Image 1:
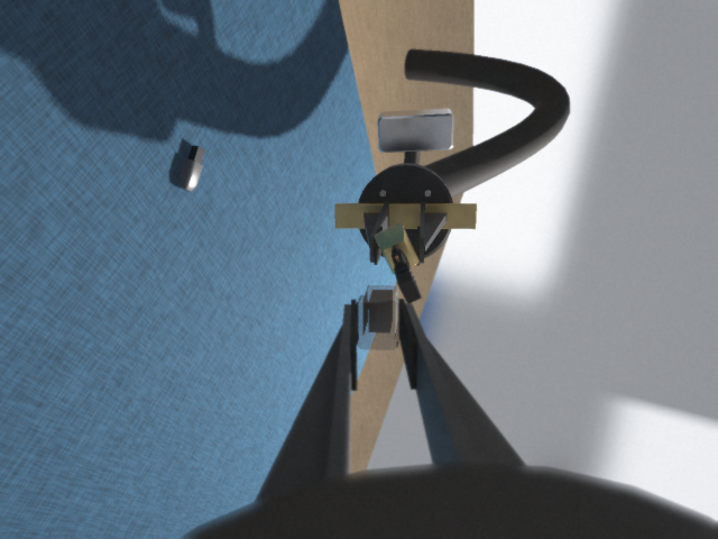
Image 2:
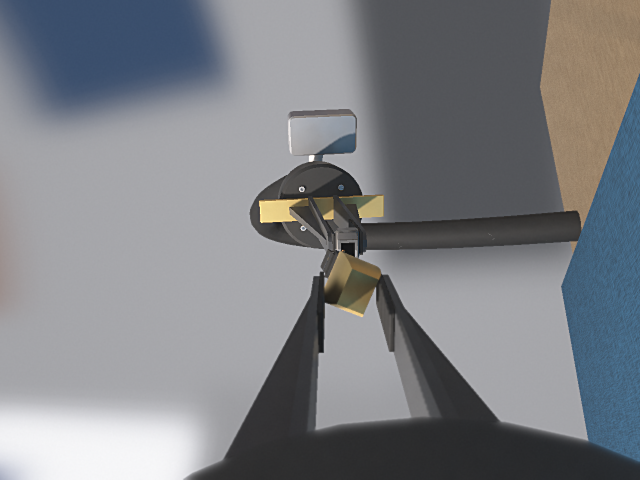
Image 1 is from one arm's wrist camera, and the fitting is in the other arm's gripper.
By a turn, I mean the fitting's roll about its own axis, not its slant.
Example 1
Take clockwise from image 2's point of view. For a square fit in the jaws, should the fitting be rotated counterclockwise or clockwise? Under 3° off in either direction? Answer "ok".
counterclockwise
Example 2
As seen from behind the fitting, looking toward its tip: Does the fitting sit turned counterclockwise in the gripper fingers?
no
